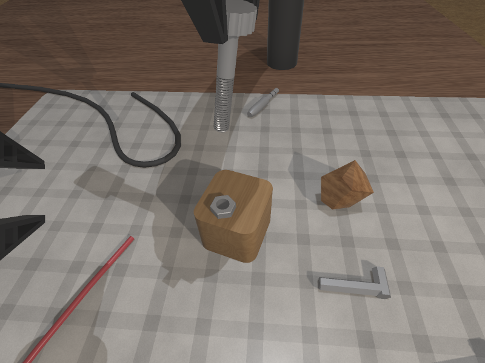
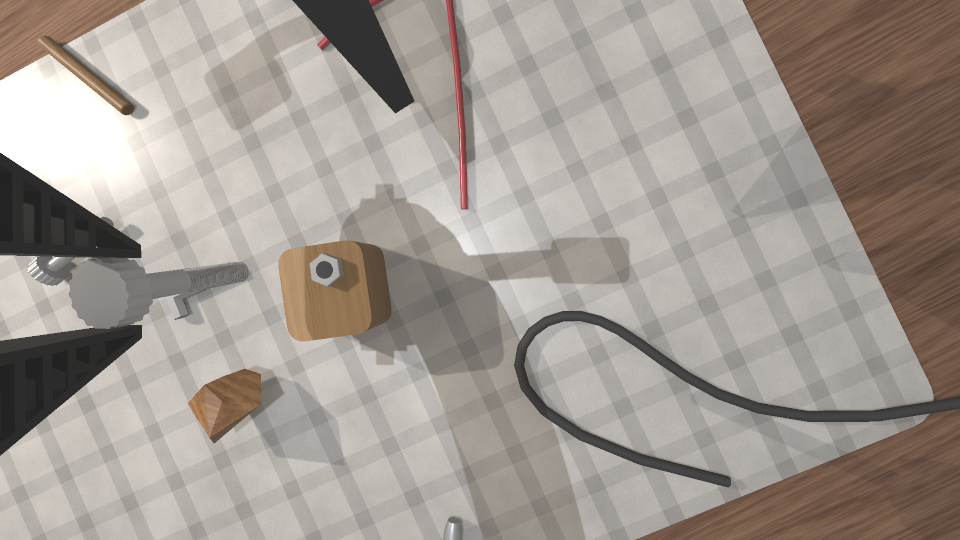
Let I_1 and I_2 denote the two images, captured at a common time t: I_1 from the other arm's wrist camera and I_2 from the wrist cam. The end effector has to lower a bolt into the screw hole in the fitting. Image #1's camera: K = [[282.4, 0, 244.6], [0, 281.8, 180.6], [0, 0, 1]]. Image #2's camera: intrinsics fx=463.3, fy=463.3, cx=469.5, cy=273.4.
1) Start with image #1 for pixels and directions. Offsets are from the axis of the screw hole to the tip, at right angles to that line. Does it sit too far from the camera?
No.

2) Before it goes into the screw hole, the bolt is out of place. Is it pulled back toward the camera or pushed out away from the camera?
Pulled back

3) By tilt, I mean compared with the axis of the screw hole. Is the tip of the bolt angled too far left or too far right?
Too far left

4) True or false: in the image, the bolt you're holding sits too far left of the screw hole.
False

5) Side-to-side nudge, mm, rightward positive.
-4.6 mm
